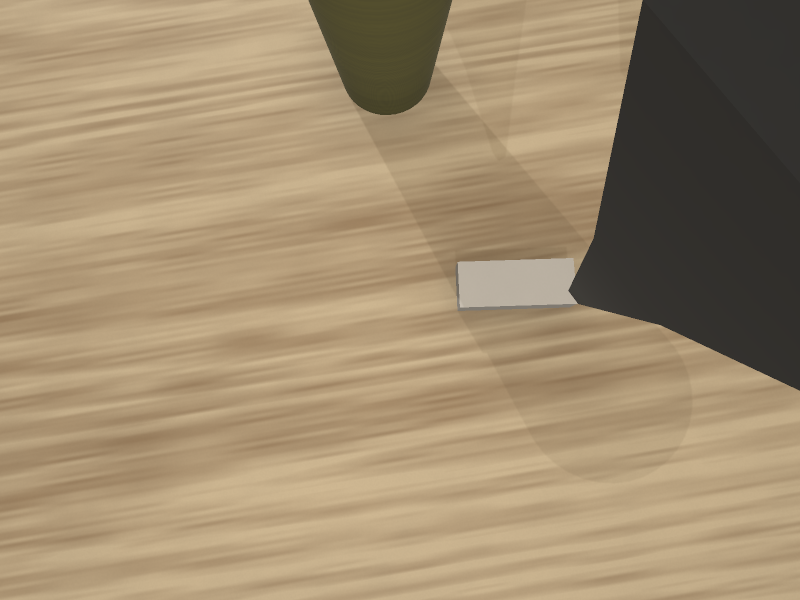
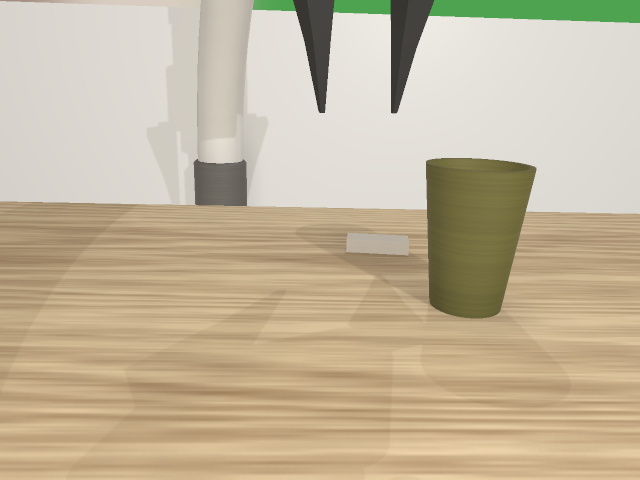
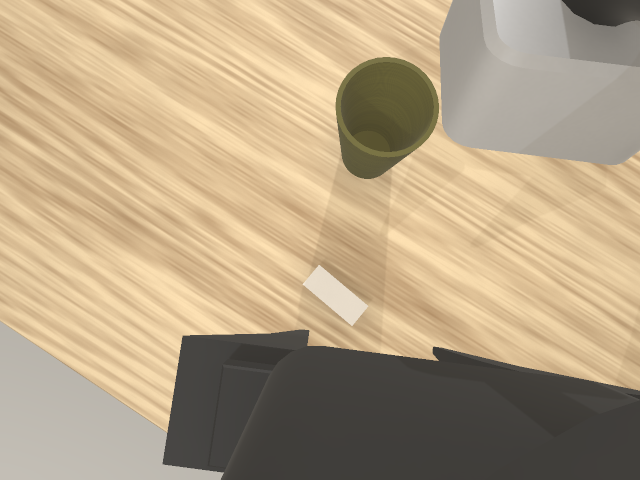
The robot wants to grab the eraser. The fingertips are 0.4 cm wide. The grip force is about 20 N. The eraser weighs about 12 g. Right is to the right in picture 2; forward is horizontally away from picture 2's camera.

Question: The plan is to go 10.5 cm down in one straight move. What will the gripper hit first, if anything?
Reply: Nothing
